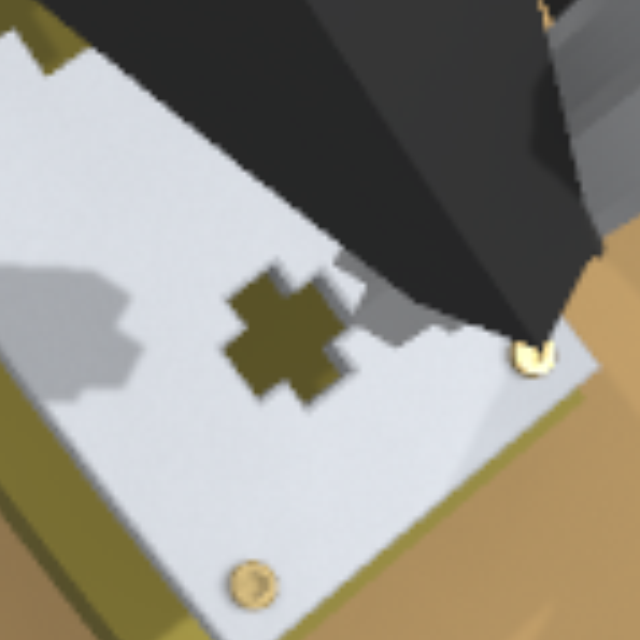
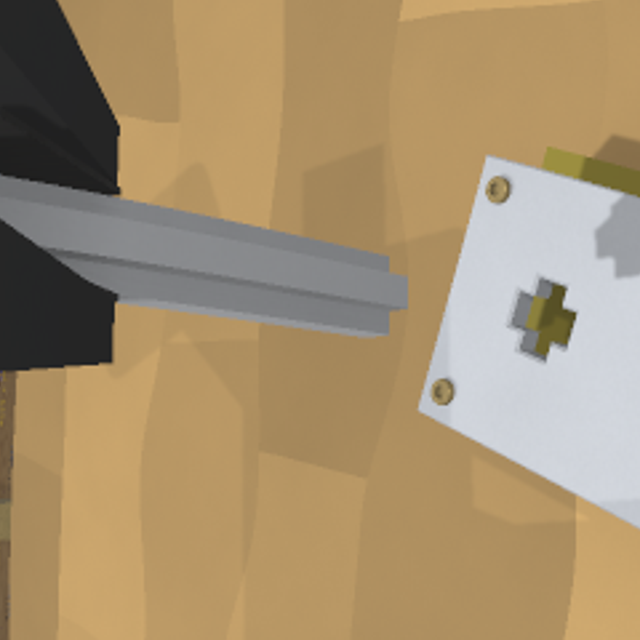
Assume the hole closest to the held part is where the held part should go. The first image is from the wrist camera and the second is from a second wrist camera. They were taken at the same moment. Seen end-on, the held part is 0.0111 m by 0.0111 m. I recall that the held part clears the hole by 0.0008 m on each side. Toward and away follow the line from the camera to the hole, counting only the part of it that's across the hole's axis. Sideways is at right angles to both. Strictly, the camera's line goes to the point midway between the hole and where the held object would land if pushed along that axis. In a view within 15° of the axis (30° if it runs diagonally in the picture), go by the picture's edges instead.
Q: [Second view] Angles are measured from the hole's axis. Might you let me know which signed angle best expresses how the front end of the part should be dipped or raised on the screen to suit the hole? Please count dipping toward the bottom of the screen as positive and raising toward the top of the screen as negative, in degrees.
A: -3°

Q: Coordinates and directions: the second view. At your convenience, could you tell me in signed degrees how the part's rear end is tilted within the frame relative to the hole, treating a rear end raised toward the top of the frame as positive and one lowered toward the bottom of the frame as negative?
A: +3°

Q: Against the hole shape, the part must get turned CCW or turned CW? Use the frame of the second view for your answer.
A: CW

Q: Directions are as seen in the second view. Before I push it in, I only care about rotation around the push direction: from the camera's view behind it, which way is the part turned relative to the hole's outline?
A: Counterclockwise

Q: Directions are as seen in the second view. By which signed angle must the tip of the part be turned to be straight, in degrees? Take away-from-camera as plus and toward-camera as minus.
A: -4°

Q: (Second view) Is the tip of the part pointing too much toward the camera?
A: No

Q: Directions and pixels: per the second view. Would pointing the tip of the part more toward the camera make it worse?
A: No
